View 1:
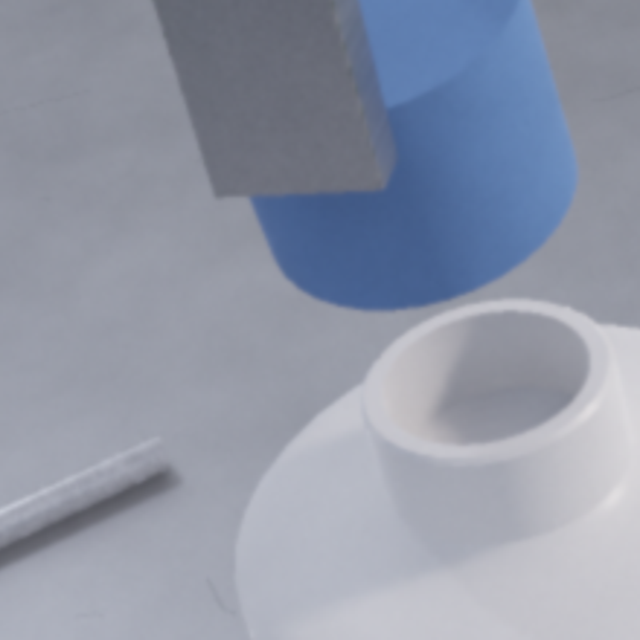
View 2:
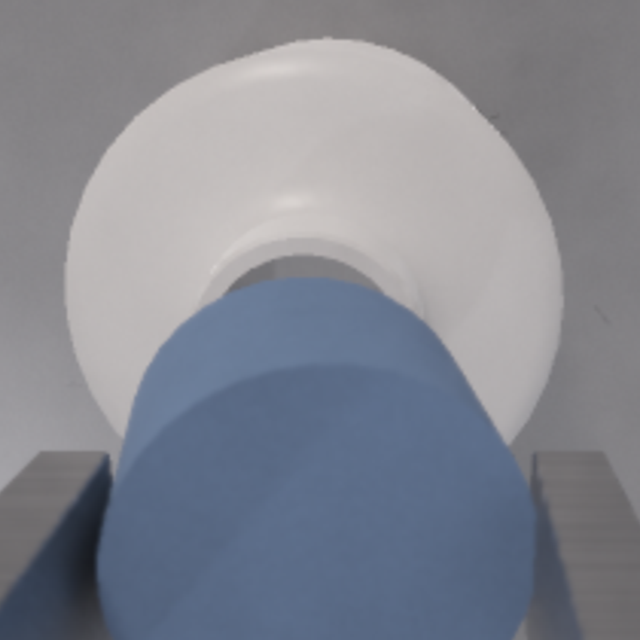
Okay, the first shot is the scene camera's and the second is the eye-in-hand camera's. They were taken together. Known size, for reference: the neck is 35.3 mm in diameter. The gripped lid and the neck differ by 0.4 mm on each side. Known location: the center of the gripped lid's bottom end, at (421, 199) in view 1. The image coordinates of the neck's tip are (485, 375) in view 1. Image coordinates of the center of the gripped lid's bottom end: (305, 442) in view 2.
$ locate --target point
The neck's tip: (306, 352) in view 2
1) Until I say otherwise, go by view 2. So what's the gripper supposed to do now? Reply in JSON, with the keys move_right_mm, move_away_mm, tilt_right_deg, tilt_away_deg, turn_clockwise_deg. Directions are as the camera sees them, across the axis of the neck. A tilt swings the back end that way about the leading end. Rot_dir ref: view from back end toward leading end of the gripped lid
{"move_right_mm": -2.3, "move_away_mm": -1.3, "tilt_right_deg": -8, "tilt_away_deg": 1, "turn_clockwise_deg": 0}
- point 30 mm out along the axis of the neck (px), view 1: (439, 194)
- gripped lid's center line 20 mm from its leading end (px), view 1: (380, 80)
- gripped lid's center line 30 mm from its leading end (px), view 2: (325, 567)
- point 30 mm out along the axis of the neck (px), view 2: (288, 427)
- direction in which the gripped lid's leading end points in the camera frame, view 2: [-0.17, -0.35, 0.92]
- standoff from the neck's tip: 30.7 mm
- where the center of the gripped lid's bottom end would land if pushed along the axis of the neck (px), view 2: (320, 363)
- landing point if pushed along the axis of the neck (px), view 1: (470, 384)
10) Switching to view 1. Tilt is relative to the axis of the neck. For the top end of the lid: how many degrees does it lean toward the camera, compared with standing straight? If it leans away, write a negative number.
+7°
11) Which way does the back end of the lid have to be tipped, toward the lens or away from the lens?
Away from the lens
